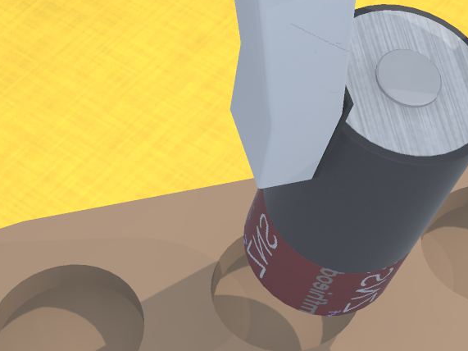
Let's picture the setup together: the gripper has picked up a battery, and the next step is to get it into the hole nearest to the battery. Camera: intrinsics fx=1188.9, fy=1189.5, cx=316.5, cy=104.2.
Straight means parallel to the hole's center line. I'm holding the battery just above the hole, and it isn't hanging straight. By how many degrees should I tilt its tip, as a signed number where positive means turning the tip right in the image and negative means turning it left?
13.3°
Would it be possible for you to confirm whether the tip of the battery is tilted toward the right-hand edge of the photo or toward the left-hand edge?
It is tilted toward the left-hand edge.
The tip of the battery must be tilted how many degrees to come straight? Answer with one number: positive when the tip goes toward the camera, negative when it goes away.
+7.5°
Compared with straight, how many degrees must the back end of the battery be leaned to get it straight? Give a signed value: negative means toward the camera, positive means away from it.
+7.5°
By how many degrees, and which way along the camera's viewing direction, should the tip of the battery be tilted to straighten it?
7.5° toward the camera
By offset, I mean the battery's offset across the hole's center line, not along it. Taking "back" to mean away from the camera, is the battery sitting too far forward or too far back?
too far forward
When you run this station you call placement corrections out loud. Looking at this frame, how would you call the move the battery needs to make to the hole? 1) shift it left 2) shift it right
1
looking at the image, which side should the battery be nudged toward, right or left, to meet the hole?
left
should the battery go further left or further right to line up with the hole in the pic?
further left
